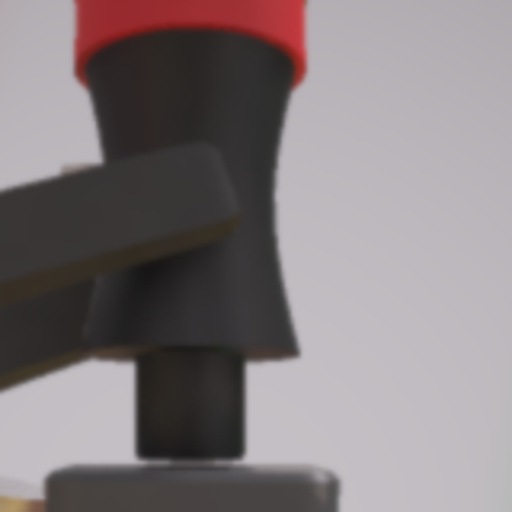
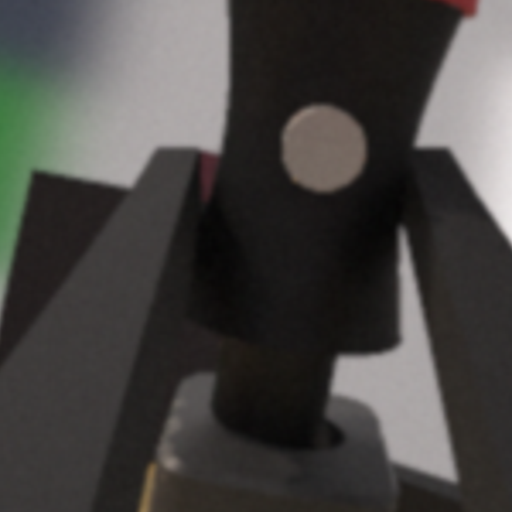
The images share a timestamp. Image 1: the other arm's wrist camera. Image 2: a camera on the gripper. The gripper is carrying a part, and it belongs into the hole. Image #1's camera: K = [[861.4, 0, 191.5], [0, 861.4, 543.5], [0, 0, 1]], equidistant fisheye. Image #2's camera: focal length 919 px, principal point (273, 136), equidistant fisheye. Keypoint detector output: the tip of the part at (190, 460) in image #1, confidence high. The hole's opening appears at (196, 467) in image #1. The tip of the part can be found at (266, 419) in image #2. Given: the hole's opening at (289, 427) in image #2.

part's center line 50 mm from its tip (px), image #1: (190, 105)
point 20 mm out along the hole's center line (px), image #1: (196, 315)
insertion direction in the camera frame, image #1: [0.00, 0.99, 0.13]
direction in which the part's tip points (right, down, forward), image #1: [0.00, 0.99, 0.13]
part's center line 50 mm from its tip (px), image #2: (337, 33)
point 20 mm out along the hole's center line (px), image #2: (317, 281)
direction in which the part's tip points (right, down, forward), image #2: [-0.18, 0.98, 0.06]
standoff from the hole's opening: 0.8 mm
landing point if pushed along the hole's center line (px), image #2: (264, 425)
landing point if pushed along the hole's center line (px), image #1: (190, 466)
